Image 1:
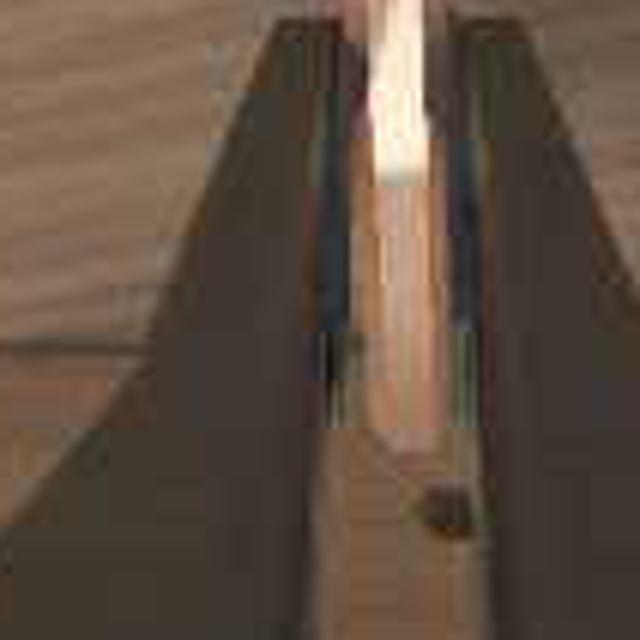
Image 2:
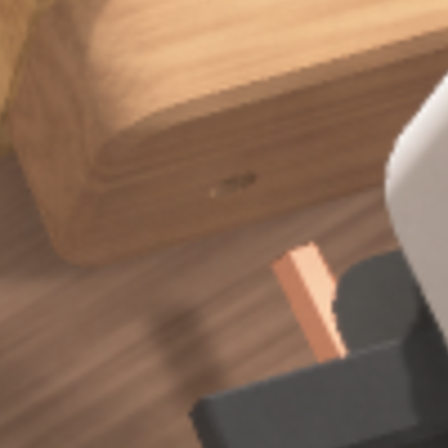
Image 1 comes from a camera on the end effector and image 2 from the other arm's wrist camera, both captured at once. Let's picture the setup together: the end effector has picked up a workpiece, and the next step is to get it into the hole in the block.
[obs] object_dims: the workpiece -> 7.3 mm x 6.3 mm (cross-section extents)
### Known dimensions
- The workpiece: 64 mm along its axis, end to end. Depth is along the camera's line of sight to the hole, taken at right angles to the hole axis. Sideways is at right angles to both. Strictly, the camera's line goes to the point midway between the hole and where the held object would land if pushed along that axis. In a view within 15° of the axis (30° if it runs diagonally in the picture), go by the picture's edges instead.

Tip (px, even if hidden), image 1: (412, 423)
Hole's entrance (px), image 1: (455, 509)
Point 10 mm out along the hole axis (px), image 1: (458, 434)
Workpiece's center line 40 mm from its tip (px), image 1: (396, 43)
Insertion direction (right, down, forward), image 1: [0.00, 0.80, 0.60]
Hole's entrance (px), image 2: (233, 185)
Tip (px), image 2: (294, 254)
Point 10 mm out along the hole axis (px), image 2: (262, 251)
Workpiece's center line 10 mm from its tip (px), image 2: (327, 321)
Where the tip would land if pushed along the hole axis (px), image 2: (259, 178)
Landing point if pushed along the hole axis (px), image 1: (412, 510)
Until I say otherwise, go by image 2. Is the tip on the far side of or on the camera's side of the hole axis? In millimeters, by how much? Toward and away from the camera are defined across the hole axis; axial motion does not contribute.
Far side, 1.4 mm
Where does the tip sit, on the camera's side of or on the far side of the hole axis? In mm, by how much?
Far side, 1.4 mm
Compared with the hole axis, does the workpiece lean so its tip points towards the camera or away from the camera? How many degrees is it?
Towards, 1 deg
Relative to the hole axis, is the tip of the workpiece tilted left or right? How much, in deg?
Left, 2 deg
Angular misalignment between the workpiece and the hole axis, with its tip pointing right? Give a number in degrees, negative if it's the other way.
-2
